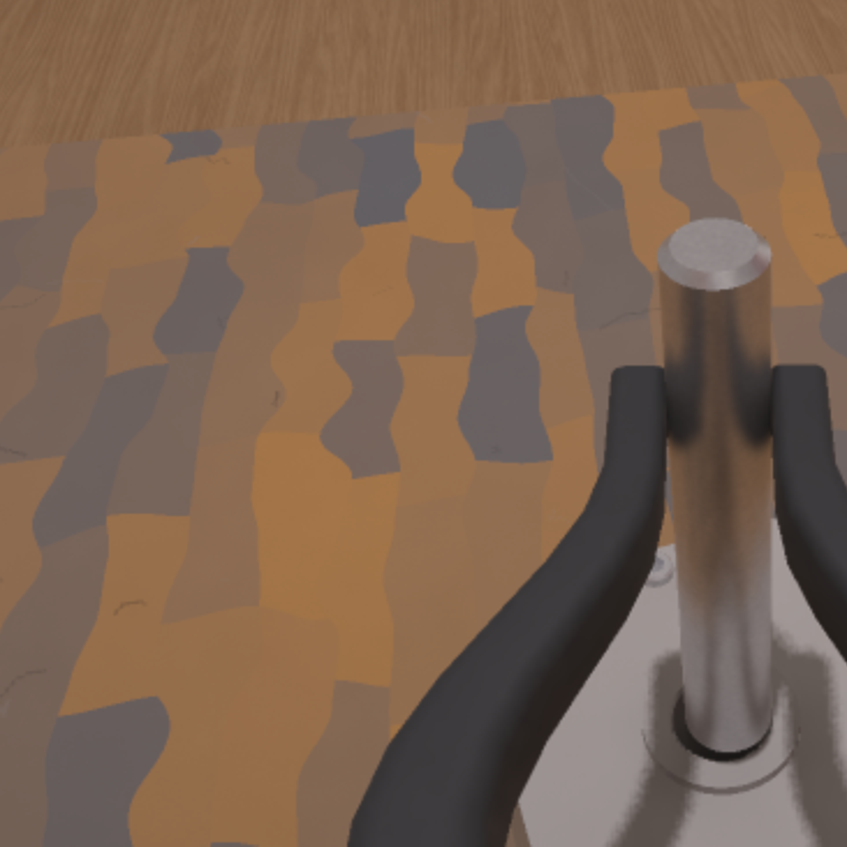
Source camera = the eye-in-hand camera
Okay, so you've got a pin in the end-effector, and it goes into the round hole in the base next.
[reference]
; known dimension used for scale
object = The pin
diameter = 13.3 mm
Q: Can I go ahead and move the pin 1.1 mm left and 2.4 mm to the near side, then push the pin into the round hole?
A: No. That move goes the wrong way. Shift the pin 1.1 mm left and 2.4 mm to the far side. Then guide it straight in.

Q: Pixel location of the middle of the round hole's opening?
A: (721, 715)

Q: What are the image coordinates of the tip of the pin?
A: (728, 719)

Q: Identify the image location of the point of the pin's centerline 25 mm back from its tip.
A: (725, 615)

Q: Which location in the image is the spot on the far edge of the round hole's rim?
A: (721, 674)

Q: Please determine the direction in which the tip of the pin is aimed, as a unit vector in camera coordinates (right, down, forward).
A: [0.03, 0.81, 0.59]

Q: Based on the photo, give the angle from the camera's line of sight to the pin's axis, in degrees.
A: 34.4

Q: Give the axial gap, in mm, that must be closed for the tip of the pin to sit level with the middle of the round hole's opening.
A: 2.6 mm

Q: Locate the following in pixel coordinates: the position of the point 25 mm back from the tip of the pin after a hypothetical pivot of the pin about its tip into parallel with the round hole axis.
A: (728, 612)
